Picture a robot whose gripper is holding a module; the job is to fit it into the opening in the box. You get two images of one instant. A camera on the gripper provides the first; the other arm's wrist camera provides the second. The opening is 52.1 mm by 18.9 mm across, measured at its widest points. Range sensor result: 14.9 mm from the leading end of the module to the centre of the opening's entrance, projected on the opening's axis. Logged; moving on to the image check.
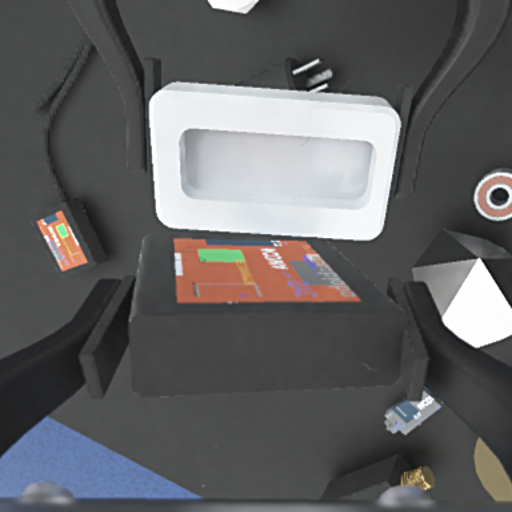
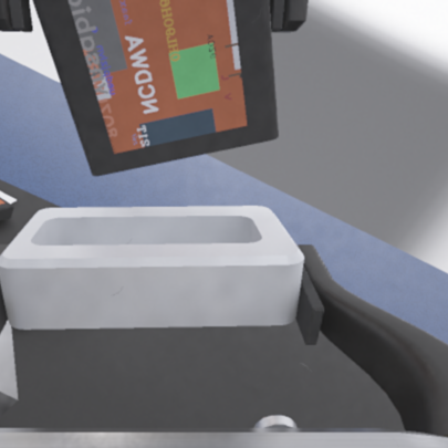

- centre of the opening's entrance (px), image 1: (277,170)
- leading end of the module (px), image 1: (238,264)
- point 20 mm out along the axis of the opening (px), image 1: (275,195)
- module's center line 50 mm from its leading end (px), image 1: (271,344)
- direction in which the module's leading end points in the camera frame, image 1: [-0.21, -0.40, 0.89]
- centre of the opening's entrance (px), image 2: (148,229)
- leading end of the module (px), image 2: (182,148)
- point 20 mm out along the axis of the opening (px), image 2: (145,142)
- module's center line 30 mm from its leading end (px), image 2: (156,21)
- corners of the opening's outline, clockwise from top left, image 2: (47,217), (250,215), (265,242), (26,245)
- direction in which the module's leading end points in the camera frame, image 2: [0.20, 0.79, 0.57]
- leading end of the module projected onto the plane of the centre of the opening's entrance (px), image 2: (182,202)
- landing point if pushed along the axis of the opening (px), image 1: (242,241)
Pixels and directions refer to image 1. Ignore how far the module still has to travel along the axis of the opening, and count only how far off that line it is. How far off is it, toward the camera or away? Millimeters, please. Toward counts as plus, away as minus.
-22.0 mm
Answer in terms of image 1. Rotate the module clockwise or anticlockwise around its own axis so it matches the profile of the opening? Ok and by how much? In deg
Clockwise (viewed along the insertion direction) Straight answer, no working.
anticlockwise, 1 deg
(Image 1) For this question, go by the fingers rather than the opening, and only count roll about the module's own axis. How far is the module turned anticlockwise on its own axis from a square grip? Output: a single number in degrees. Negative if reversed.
-4
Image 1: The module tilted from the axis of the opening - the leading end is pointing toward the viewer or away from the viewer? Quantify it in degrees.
away, 11 deg
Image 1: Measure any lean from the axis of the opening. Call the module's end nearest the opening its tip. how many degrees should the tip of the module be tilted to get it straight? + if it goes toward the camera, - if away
+11°
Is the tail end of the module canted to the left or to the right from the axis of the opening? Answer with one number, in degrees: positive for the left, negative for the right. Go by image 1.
-11
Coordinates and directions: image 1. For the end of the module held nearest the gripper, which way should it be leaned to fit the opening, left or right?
left
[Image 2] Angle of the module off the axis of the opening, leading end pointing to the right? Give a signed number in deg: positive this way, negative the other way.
12
